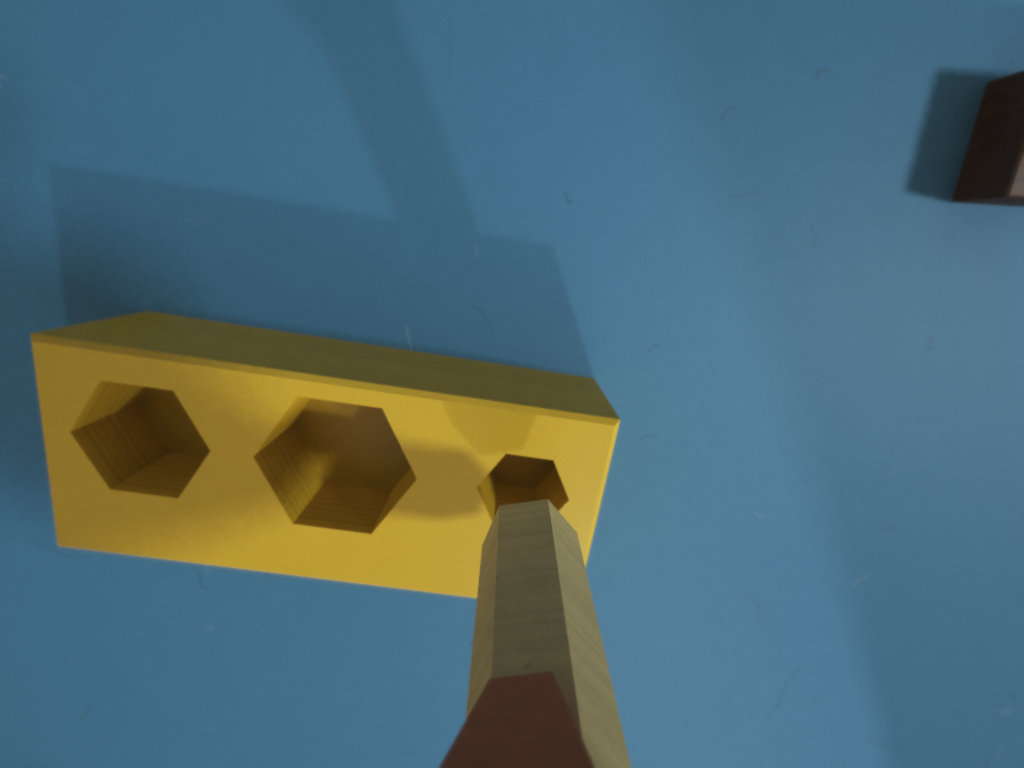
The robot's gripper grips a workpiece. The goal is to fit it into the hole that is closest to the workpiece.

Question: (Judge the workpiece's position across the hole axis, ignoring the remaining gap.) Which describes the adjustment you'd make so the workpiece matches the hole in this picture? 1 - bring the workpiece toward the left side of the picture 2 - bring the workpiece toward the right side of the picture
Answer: 1
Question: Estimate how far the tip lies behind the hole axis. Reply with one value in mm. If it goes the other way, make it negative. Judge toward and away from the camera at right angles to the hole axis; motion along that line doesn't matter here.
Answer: 0
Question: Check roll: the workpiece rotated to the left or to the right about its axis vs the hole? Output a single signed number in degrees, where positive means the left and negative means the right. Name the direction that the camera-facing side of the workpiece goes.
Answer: 18
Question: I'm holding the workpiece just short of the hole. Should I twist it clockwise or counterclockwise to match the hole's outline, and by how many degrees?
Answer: Clockwise, 18 degrees.
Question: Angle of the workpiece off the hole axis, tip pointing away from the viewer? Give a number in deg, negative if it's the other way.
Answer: 0
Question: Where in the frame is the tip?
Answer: [529, 539]
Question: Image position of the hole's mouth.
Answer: [523, 493]
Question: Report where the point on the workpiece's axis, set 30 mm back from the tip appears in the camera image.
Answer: [536, 643]
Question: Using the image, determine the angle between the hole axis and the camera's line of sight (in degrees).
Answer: 29 degrees
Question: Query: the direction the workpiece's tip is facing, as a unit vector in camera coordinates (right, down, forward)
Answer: [0.00, -0.28, 0.96]
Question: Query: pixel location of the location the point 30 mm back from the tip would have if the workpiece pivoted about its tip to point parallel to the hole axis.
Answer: [537, 643]
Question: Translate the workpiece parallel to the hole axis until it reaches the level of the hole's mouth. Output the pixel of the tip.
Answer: [526, 494]
